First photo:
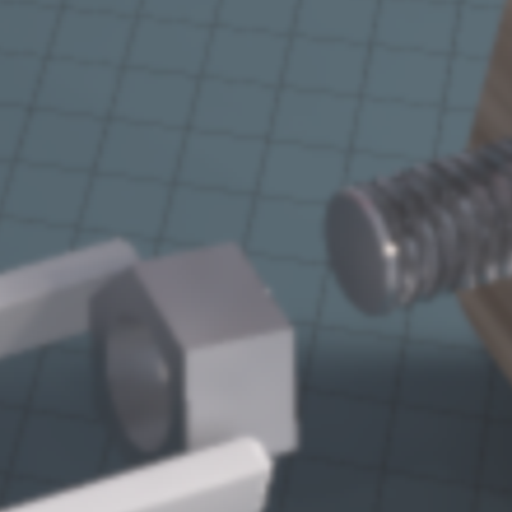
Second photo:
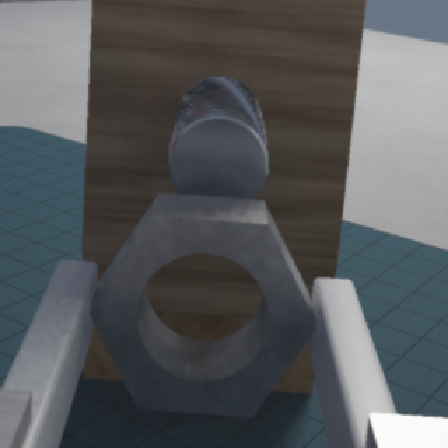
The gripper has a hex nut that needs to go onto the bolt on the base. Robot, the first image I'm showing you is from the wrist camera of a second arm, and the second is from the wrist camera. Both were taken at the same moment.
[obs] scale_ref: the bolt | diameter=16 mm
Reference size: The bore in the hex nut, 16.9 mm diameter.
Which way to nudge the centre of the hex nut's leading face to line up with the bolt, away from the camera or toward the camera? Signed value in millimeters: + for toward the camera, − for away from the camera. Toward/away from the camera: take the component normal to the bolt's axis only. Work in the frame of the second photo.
14.1

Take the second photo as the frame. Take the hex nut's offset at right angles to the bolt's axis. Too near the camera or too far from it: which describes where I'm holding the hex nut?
Too far from it.

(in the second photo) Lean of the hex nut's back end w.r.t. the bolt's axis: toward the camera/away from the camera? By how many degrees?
6° toward

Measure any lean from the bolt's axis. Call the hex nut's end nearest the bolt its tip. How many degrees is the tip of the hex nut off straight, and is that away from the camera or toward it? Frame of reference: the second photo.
6°, away from the camera

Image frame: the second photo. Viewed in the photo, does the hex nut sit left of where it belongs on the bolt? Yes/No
Yes

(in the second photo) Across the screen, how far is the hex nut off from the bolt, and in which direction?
1.3 mm to the left
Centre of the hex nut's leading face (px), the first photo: (241, 359)
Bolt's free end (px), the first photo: (354, 253)
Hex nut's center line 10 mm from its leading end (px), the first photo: (164, 376)
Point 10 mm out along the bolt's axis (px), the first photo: (274, 278)
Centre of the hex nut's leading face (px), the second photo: (205, 283)
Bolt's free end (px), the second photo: (218, 164)
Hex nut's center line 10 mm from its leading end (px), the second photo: (203, 308)
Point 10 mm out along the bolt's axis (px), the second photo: (218, 185)
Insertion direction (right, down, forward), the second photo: [0.00, -0.22, 0.98]
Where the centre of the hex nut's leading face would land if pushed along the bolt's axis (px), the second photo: (206, 251)
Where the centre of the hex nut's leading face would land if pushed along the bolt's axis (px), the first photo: (333, 331)

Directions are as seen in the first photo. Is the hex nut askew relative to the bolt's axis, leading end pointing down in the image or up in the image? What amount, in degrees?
4° down
